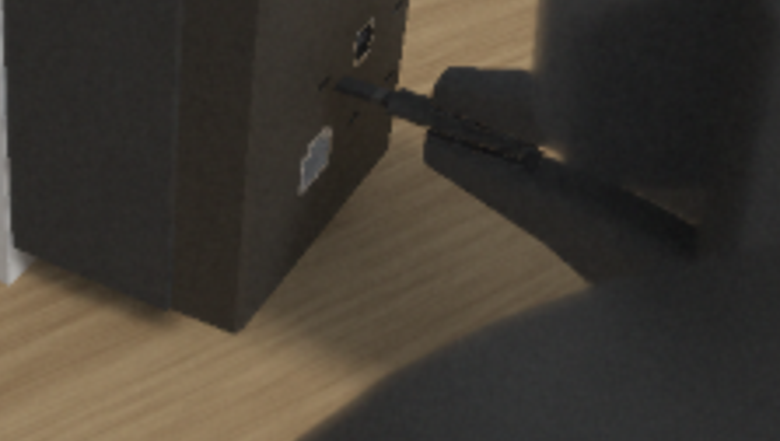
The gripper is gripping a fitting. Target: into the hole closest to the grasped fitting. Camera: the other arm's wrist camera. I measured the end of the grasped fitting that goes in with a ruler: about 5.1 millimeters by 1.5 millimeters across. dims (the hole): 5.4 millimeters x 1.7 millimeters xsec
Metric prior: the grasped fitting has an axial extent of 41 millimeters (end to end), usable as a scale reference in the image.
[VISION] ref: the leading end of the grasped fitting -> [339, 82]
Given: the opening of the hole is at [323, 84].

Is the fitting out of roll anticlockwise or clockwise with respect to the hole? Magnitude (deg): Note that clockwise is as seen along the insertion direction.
Can't tell exactly from this view: probably between 34 deg clockwise and 31 deg anticlockwise. A closer look or another angle would help.
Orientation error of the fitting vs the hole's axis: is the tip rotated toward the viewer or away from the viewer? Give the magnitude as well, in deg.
Unclear from this view: probably between 15 deg toward and 14 deg away. I'd look again from closer, or from another side.
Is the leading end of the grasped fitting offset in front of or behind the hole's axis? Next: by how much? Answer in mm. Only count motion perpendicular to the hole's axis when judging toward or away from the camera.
Unclear from this view: probably between 0.0 mm and 10.0 mm behind. A closer look or another angle would help.
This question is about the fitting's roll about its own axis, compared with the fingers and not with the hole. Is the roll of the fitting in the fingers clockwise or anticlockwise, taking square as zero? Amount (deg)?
Hard to tell from this view: probably between 46 deg clockwise and 19 deg anticlockwise. I'd look again from closer, or from another side.
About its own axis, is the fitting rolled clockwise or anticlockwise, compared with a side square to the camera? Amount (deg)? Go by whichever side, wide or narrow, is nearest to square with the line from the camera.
Can't tell exactly from this view: somewhere between 12 deg anticlockwise and 76 deg anticlockwise. I'd look again from closer, or from another side.
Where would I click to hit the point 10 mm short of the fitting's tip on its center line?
[384, 97]
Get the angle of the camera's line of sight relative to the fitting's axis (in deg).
72 deg
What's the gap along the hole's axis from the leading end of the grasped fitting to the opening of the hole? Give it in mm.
2.4 mm
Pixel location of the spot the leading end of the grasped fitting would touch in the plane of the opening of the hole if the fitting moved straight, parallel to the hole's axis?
[329, 79]
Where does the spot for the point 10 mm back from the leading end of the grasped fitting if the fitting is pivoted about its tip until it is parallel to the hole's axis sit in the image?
[384, 97]
